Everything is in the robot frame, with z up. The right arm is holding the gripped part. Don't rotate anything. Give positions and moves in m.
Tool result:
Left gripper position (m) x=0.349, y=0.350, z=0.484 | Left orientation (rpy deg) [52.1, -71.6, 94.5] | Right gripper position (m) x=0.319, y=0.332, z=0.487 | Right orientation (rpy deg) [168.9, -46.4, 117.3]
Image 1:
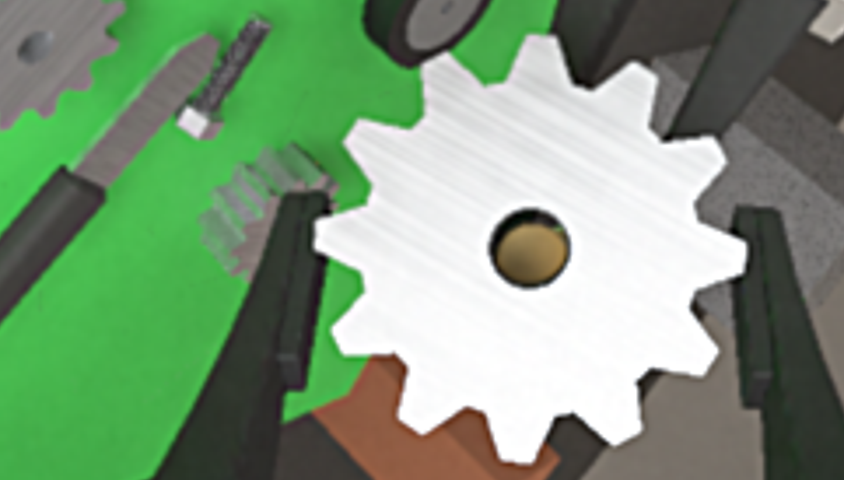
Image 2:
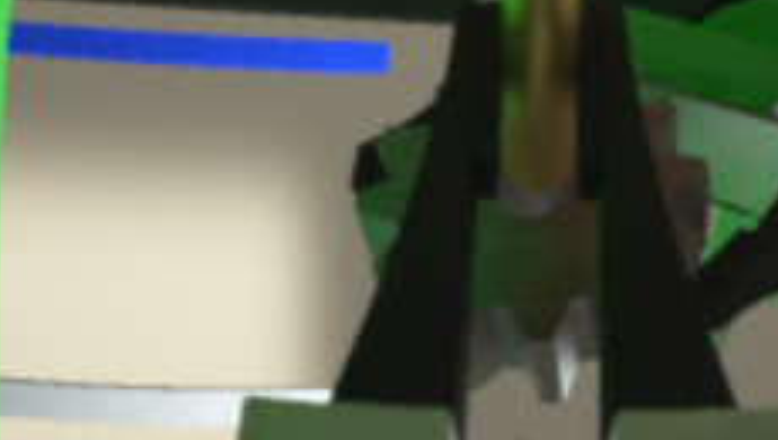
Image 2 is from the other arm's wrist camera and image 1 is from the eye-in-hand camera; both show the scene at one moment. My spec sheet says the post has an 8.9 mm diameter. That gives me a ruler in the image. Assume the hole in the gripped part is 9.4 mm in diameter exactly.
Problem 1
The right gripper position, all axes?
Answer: x=0.319, y=0.332, z=0.487
